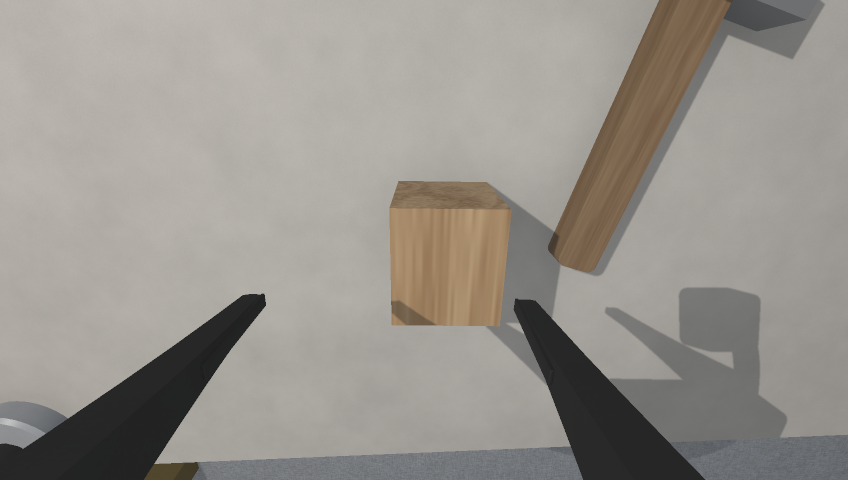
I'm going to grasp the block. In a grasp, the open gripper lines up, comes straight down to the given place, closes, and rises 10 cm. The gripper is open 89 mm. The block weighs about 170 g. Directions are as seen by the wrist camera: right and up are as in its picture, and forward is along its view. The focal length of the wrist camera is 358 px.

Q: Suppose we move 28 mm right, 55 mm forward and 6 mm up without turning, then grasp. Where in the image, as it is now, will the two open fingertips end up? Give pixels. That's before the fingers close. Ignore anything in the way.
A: (368, 270) and (542, 273)

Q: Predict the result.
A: The fingers miss it, and close on air.

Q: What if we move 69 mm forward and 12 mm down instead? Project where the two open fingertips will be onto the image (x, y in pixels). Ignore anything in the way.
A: (321, 299) and (482, 302)

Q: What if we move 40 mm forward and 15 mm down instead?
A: (303, 316) and (492, 319)

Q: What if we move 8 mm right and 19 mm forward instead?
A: (306, 291) and (522, 295)

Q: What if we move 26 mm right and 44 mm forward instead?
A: (360, 284) and (545, 287)
